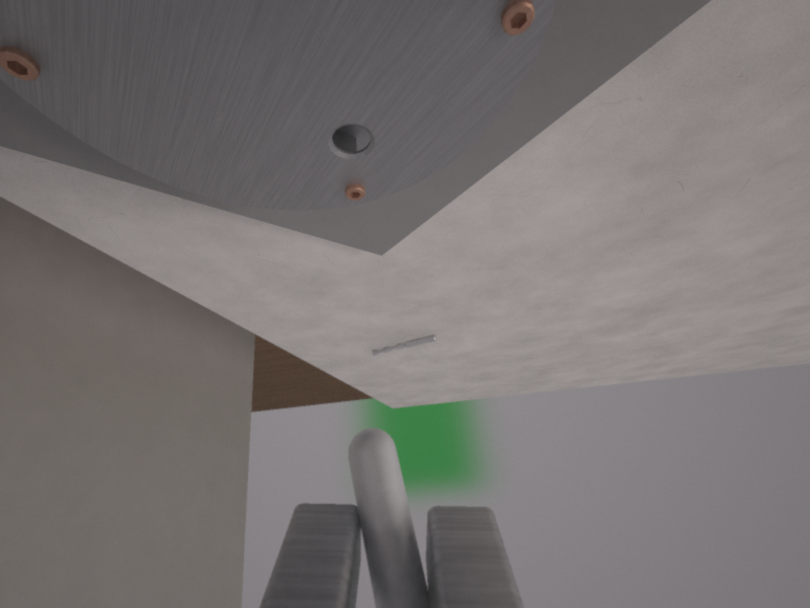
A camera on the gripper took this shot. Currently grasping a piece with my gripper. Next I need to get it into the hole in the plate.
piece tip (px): (367, 429)
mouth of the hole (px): (351, 142)
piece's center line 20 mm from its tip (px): (387, 528)
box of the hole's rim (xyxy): [332, 127, 370, 156]
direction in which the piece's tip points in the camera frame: [-0.23, -0.91, 0.35]
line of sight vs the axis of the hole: 45.6 deg
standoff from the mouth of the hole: 77.7 mm
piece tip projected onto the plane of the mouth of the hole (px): (353, 152)
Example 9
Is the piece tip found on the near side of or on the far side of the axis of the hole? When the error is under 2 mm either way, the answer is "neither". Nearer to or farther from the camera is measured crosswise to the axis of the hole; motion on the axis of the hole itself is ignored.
far side
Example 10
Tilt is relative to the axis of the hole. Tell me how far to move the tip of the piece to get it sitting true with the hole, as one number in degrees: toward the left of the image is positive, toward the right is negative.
-8.9°
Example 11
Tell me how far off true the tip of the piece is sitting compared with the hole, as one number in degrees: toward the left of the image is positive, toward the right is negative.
8.9°
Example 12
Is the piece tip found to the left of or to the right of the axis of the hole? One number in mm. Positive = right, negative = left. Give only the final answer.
0.4
